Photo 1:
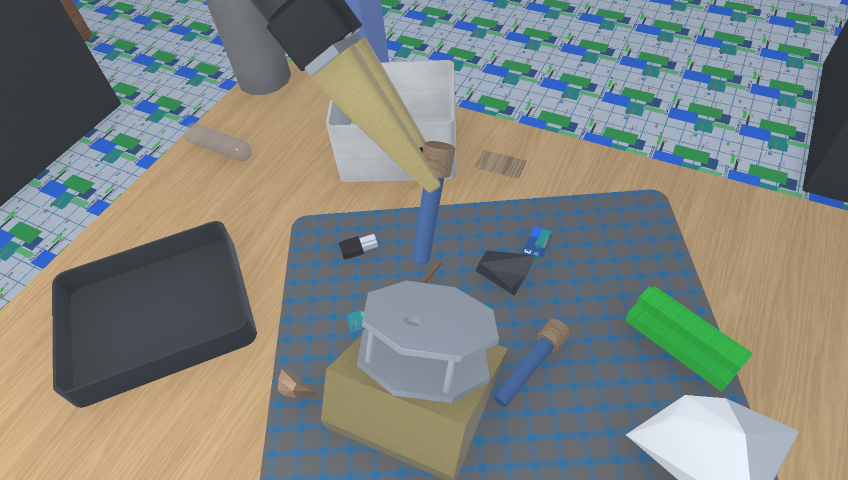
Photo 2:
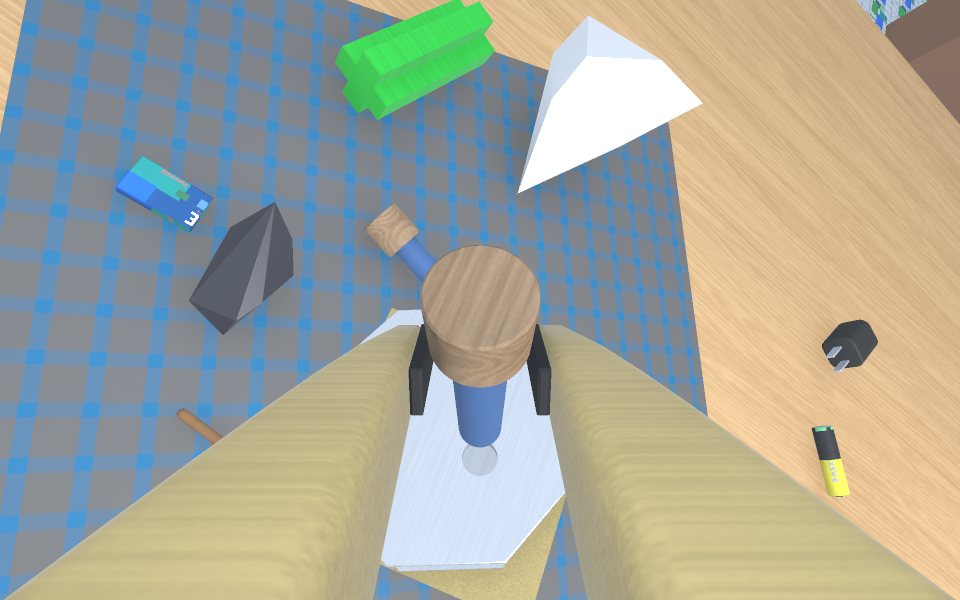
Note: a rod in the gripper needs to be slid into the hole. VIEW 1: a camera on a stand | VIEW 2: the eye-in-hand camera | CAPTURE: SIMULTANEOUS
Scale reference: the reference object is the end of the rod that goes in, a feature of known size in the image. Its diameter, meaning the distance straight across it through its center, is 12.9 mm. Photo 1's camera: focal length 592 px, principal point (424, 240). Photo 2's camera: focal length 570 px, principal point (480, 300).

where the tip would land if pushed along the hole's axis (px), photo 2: (480, 462)

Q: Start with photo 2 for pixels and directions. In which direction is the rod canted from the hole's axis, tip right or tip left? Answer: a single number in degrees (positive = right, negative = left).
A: 0

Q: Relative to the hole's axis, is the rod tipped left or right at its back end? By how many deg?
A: 0°
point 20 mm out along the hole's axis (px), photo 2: (479, 445)
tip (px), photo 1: (420, 260)

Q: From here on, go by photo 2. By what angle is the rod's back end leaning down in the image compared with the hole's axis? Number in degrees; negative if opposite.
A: 0
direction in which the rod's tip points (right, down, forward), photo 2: [0.00, 0.47, 0.88]
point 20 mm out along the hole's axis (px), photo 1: (416, 297)
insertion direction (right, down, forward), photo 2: [0.00, 0.47, 0.88]

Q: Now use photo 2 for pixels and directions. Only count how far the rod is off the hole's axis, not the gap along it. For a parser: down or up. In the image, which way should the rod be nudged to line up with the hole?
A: up

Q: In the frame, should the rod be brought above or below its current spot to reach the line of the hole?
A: Above
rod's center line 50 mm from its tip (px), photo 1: (431, 194)
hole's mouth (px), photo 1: (412, 321)
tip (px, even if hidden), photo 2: (480, 426)
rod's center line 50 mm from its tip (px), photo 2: (480, 366)
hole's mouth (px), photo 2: (479, 457)
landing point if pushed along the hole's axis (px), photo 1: (410, 320)
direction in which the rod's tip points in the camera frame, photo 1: [-0.15, 0.91, 0.40]
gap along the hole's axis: 50.0 mm

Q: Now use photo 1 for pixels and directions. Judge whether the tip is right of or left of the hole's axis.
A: left
